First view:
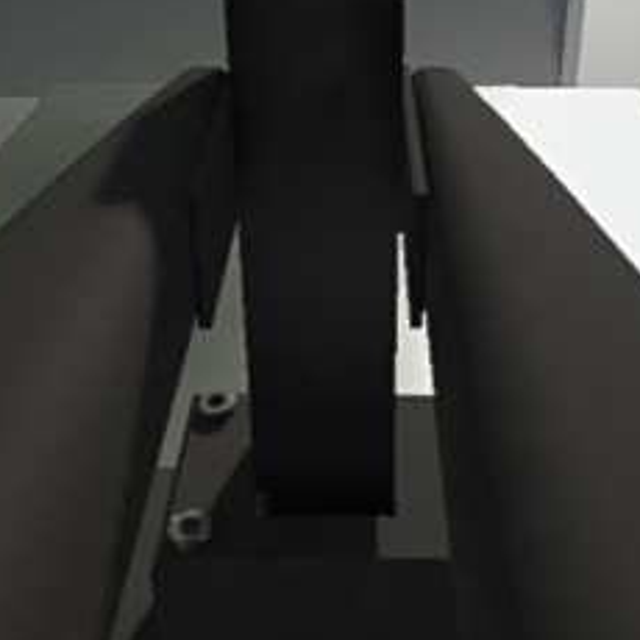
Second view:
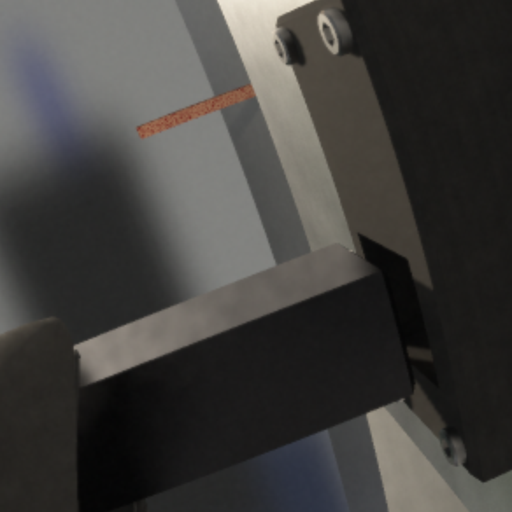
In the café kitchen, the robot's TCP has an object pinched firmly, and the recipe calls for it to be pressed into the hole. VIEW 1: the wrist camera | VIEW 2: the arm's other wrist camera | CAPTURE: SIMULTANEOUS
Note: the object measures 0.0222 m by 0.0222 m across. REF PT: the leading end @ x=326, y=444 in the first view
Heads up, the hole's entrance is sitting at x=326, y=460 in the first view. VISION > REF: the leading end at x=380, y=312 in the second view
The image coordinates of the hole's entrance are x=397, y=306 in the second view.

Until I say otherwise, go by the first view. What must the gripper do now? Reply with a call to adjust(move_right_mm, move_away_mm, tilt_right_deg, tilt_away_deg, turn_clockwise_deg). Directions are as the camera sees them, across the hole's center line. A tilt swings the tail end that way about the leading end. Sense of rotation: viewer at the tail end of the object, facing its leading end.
adjust(0.0, -0.3, 0, 0, 0)
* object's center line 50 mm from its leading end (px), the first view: x=322, y=189
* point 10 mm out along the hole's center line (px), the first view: x=325, y=416
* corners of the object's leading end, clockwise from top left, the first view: x=274, y=403, x=383, y=403, x=386, y=491, x=263, y=491
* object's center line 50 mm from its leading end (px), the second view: x=111, y=417
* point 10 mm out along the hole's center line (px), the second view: x=346, y=326
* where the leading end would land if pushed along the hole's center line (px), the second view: x=396, y=305
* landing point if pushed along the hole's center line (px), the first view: x=326, y=459
